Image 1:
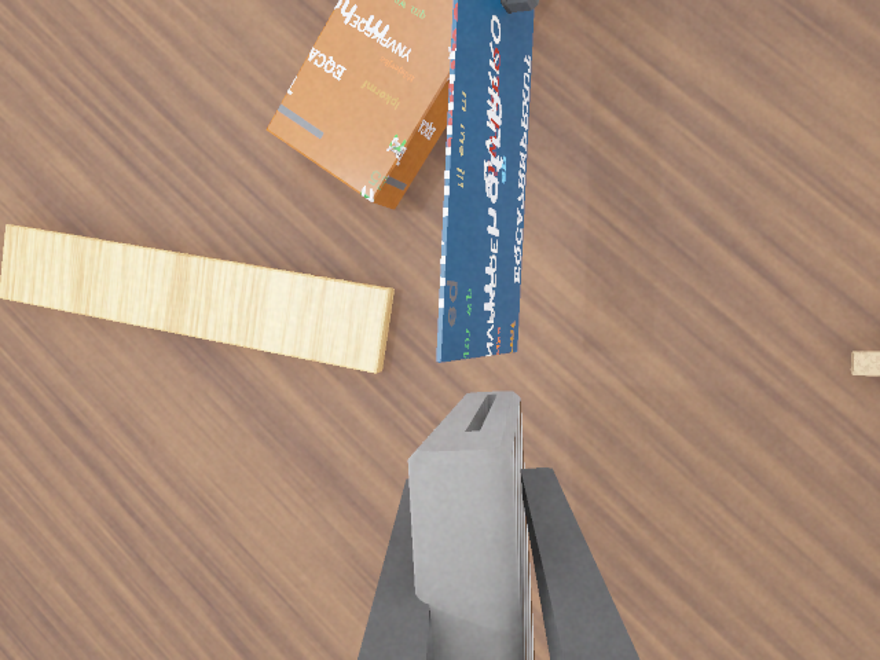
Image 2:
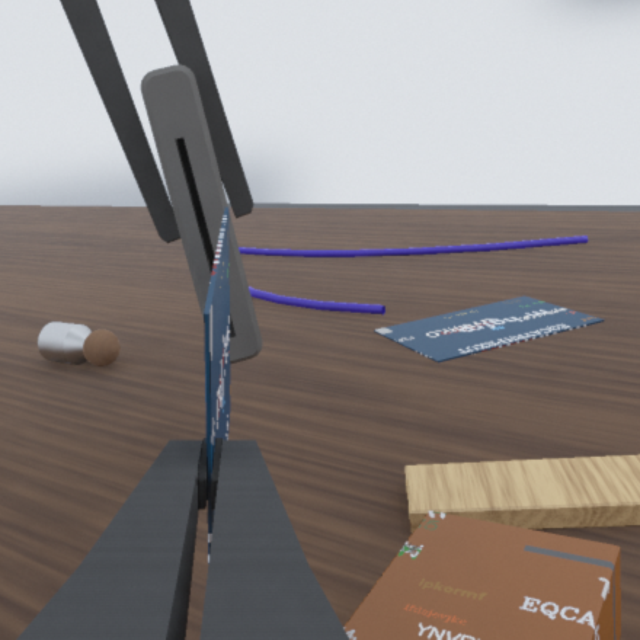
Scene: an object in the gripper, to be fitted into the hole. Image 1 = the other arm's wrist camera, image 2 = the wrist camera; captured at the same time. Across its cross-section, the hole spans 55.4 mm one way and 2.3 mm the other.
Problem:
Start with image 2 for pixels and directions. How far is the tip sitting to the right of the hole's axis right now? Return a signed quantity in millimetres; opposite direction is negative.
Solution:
4.8
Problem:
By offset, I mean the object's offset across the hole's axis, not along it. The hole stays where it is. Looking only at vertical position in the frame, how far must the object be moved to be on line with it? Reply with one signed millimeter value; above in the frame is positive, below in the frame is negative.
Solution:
+16.4 mm
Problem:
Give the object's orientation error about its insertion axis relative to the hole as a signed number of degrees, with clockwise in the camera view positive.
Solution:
14°
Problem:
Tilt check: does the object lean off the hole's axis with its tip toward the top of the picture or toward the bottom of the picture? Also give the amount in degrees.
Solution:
up, 1°
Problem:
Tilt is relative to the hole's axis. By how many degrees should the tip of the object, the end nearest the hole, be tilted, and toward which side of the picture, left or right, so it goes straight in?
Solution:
6° to the left
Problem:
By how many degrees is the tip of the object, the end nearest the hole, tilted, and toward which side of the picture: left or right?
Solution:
6° to the right
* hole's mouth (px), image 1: [484, 409]
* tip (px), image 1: [483, 356]
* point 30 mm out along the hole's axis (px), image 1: [475, 253]
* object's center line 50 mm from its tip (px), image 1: [494, 124]
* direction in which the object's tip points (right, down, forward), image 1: [-0.05, 1.00, 0.02]
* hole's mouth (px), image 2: [206, 241]
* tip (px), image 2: [227, 310]
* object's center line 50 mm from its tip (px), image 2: [219, 386]
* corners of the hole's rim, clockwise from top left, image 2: [174, 139], [183, 137], [236, 336], [227, 338]
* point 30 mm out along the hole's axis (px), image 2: [212, 267]
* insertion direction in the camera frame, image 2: [-0.12, -0.24, 0.96]
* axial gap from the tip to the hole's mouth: 9.3 mm
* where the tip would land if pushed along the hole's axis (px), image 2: [225, 300]
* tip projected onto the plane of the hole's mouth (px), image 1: [485, 399]
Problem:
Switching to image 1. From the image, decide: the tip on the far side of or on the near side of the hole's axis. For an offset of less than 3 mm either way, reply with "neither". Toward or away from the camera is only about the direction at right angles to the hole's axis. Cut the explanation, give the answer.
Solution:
far side
